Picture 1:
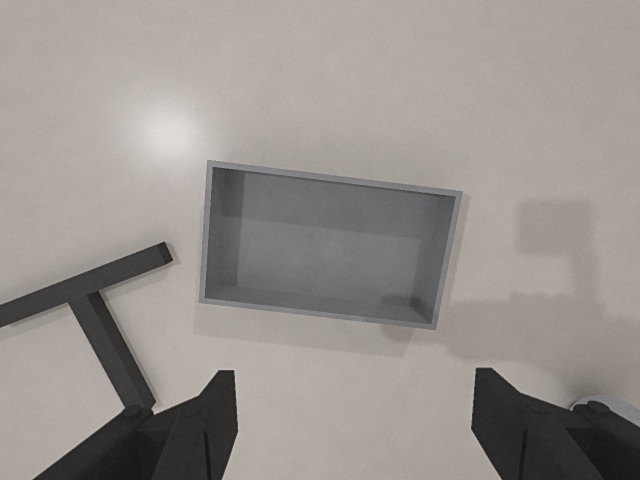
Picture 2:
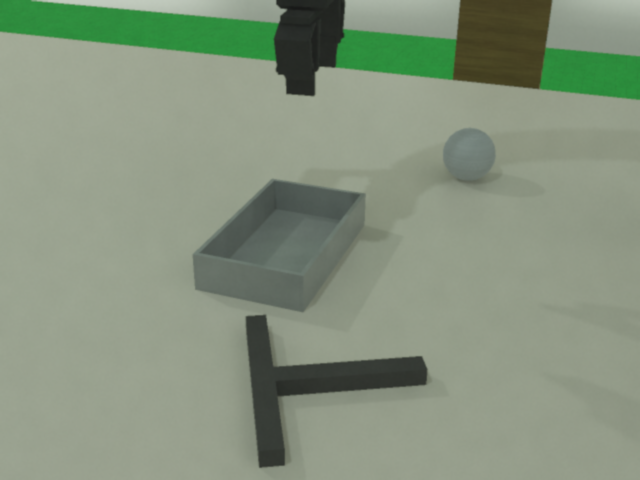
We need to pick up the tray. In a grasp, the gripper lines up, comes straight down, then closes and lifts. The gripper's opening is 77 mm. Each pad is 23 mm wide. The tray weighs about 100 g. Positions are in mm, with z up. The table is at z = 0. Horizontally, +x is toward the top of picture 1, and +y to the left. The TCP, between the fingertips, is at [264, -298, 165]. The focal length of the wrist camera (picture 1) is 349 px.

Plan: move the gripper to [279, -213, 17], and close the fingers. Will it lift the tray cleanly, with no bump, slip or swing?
Yes
